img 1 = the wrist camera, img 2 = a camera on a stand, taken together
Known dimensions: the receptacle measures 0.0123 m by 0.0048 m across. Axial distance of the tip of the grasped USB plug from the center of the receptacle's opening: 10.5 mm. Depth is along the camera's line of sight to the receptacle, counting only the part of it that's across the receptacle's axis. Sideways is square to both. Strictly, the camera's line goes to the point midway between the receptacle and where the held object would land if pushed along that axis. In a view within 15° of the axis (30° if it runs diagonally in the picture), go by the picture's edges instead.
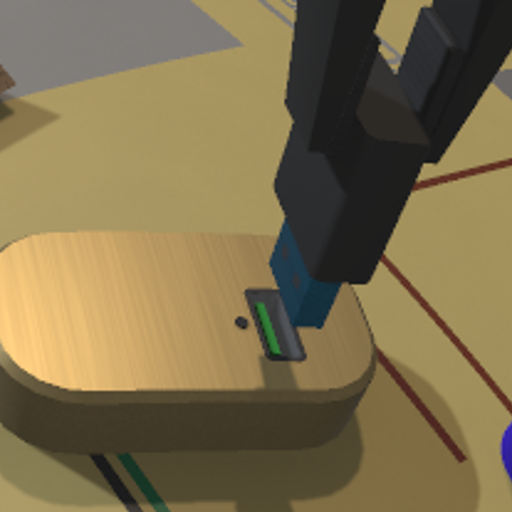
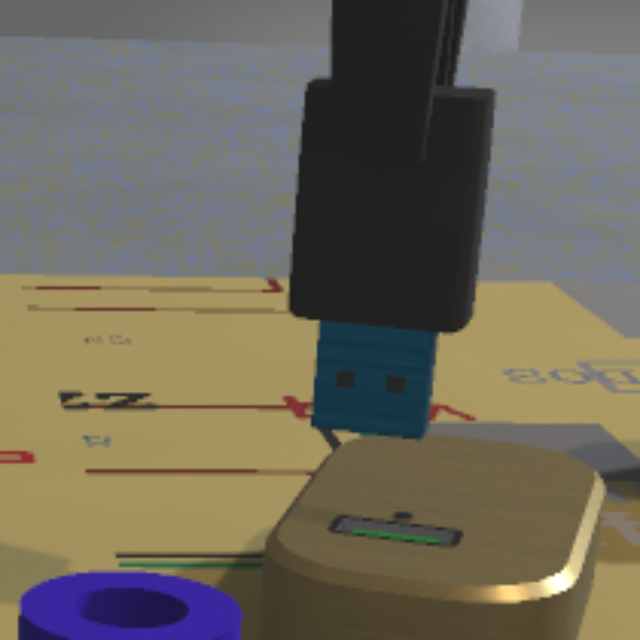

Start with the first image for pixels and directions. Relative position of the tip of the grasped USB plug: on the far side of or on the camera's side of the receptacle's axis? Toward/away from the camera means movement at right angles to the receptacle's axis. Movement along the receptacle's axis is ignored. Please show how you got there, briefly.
The first image: tip at [294, 295], receptacle at [275, 324]
The second image: tip at [369, 429], receptacle at [395, 531]
Let g be the gap along the axis, d the offset away from the first image's camera, and s the offset to the right in the first image
s ≈ 1.1 mm
In the first image it looks 4.7 mm out along the axis: 0.72 g + 0.7 d = 4.7
In the second image it looks 10.6 mm out along the axis: 0.95 g - 0.19 d - 0.24 s = 10.6
Solving: g = 10.6 mm, d = -4.2 mm
Final answer: camera's side
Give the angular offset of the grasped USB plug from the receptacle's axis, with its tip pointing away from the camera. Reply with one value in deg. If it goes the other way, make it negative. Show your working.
If it were straight, the grasped USB plug would be seen about 47° from end-on
It's seen about 47° from end-on
Its top leans 47 - 47 = 0°
Final answer: 0
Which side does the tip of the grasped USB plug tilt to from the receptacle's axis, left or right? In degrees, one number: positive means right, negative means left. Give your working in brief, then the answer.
Tip at [294, 295]
30 mm back along its center line: [361, 126]
If it were straight, that would be at [361, 126]
The difference has a component of 0.0 px right
At about 8.81 px/mm, that's 0.0 / 8.81 = 0.0 mm
Its top leans asin(0.0 / 30) = 0° that way
Final answer: 0
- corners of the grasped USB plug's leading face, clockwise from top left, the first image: [267, 263], [297, 264], [322, 329], [291, 328]
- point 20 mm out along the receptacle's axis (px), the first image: [313, 225]
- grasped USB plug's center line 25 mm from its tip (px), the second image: [391, 192]
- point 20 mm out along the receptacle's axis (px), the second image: [413, 348]
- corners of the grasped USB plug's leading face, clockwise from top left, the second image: [318, 417], [428, 430], [422, 441], [309, 428]
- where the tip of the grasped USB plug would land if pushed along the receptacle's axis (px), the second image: [360, 523]
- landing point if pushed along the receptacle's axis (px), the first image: [274, 345]
